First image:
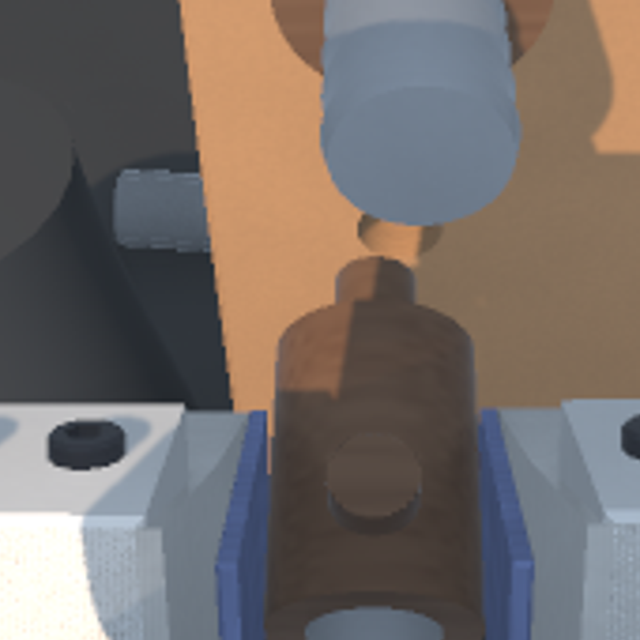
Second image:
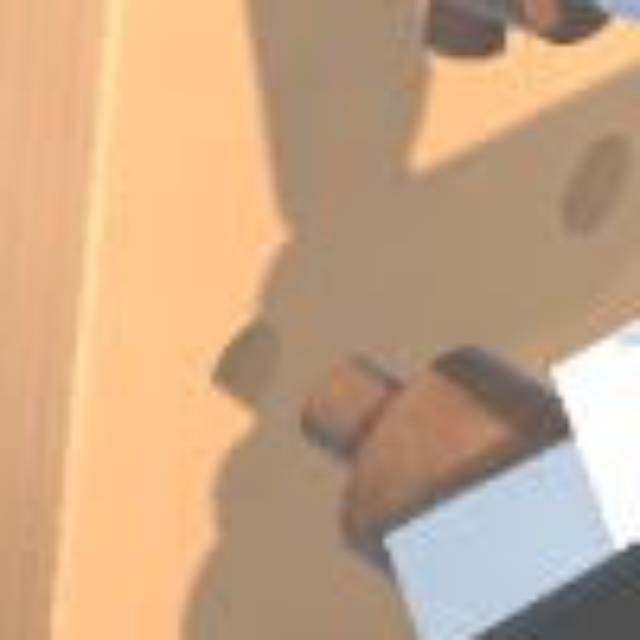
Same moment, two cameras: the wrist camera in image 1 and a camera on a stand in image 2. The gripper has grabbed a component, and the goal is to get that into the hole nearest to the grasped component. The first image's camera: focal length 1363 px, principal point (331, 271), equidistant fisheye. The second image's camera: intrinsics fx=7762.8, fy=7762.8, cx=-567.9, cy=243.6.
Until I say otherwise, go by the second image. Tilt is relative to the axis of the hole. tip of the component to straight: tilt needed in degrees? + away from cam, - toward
+3.5°
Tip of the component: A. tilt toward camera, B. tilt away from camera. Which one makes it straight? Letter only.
B
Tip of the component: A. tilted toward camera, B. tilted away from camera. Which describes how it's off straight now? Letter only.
A
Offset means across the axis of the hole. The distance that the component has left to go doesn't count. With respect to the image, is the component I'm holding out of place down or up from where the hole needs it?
up
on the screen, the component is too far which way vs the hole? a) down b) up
b
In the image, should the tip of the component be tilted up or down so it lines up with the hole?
down
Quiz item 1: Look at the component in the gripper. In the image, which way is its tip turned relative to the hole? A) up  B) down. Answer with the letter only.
A
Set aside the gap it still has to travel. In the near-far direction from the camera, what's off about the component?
It's too near the camera.
